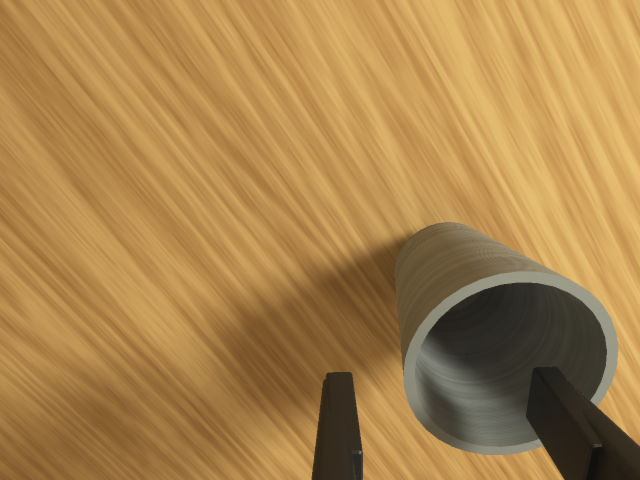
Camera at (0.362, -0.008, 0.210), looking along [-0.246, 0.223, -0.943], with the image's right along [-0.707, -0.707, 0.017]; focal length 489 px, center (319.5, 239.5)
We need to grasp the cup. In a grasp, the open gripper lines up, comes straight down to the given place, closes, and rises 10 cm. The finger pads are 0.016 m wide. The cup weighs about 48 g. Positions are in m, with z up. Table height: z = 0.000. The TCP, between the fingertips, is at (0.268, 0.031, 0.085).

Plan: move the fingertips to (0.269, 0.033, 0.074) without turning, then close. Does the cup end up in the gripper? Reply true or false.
true

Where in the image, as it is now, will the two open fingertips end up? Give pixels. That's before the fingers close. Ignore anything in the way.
(341, 378) and (507, 373)

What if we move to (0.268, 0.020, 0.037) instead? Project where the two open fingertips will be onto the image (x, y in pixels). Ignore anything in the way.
(362, 302) and (499, 299)

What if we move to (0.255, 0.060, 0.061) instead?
(314, 423) and (459, 420)

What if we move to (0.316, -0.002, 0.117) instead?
(319, 260) and (584, 254)
